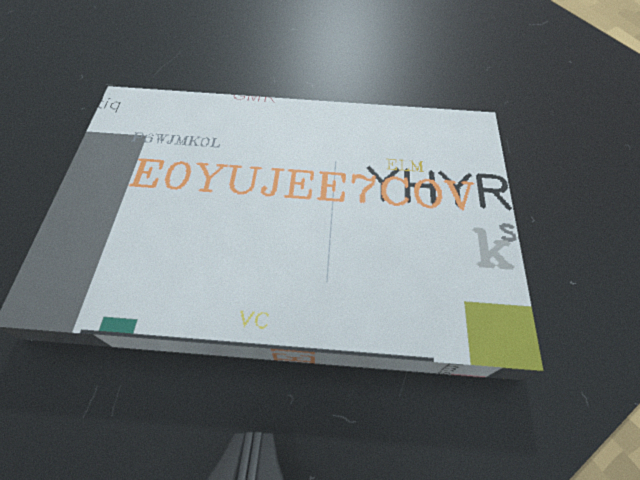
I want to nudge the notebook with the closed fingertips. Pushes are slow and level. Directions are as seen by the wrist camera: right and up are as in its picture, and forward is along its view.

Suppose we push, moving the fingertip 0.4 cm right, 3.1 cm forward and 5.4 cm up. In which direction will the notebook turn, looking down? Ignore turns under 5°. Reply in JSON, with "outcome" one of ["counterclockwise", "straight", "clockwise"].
{"outcome": "straight"}
